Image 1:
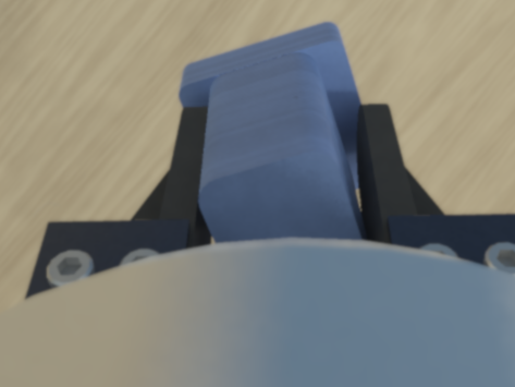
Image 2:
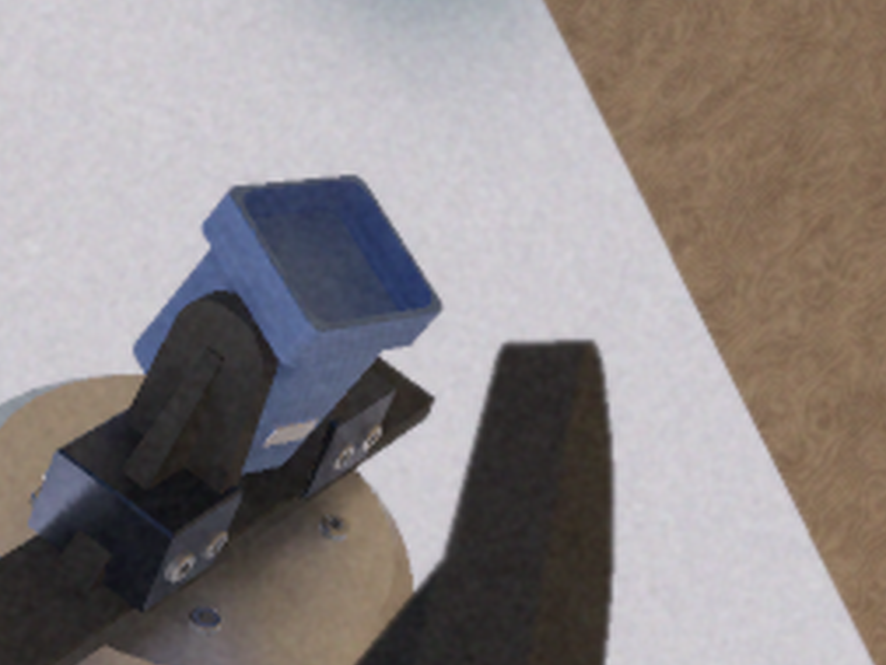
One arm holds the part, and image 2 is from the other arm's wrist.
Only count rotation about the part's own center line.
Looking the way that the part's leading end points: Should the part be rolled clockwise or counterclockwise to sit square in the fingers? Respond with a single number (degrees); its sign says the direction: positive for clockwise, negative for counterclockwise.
17
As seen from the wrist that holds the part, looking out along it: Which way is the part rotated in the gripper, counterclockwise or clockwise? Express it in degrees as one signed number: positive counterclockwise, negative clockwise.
17
